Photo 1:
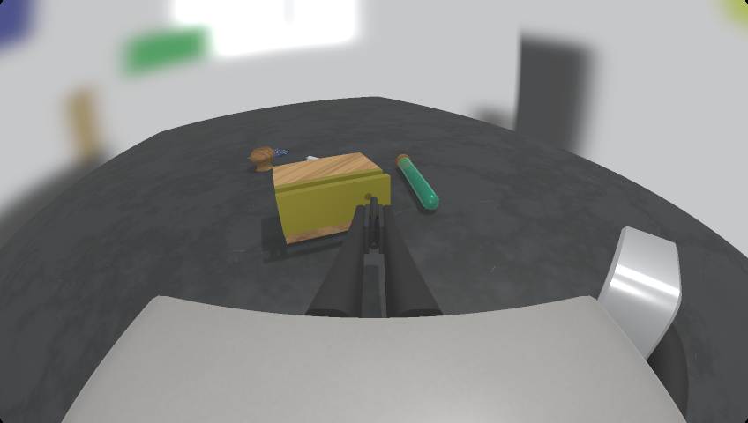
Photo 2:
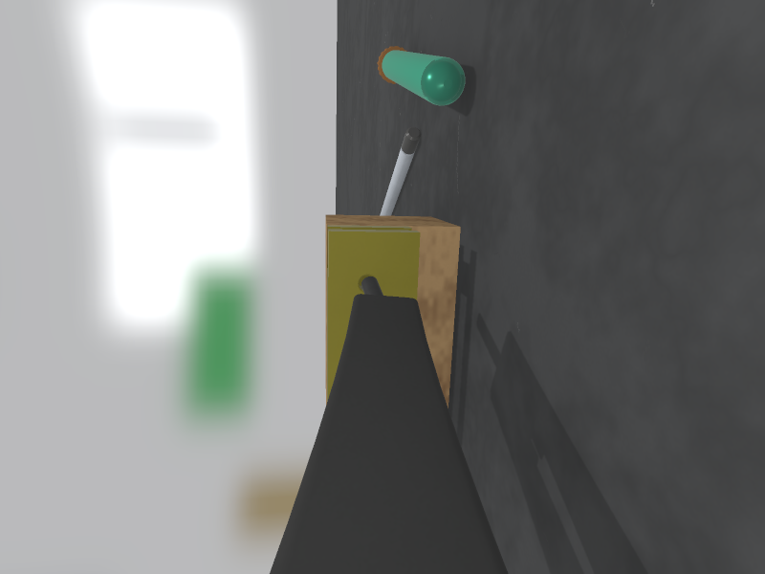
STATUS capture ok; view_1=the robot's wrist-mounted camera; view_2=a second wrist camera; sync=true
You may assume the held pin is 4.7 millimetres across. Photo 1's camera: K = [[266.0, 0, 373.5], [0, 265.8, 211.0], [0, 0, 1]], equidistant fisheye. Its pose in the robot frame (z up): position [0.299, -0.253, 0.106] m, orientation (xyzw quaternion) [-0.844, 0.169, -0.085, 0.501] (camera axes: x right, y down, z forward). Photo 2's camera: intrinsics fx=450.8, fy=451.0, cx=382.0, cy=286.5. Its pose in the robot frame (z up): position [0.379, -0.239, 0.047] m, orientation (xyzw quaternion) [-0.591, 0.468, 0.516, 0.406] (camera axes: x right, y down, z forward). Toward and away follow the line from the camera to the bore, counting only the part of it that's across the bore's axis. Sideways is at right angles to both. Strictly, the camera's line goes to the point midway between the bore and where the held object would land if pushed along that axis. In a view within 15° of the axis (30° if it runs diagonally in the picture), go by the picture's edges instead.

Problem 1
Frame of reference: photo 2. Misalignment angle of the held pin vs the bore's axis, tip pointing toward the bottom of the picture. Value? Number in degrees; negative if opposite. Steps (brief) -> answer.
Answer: Tip at (368, 281)
10 mm back along its center line: (377, 303)
If it were straight, that would be at (372, 290)
The difference has a component of 13.7 px toward the bottom of the picture
At about 3.67 px/mm, that's 13.7 / 3.67 = 3.7 mm
Its back end leans asin(3.7 / 10) = 22° that way, so its tip points toward the top of the picture
Answer: -22
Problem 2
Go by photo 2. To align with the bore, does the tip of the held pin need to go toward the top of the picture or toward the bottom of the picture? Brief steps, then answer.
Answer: Tip at (368, 281), bore at (367, 283)
Gap along the axis ≈ 5.1 mm
Pushed straight in, it lands at (367, 278)
Its miss has a component of 5.7 px toward the top of the picture
Scale that way ≈ 3.31 px/mm
Offset = 5.7 / 3.31 = 1.7 mm
Answer: Down
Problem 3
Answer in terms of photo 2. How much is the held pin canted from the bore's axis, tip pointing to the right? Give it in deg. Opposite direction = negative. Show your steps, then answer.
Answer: Tip at (368, 281)
10 mm back along its center line: (377, 303)
If it were straight, that would be at (372, 290)
The difference has a component of 4.6 px to the right
At about 3.77 px/mm, that's 4.6 / 3.77 = 1.2 mm
Its back end leans asin(1.2 / 10) = 7° that way, so its tip points to the left
Answer: -7
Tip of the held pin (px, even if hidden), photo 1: (374, 199)
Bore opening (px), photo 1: (368, 197)
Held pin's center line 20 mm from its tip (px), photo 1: (374, 219)
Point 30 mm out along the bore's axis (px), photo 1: (388, 219)
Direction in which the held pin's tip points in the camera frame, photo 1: [0.00, -0.60, 0.80]
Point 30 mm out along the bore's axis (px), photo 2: (381, 312)
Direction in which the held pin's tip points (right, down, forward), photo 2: [-0.24, -0.57, 0.78]
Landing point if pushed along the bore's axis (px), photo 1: (371, 196)
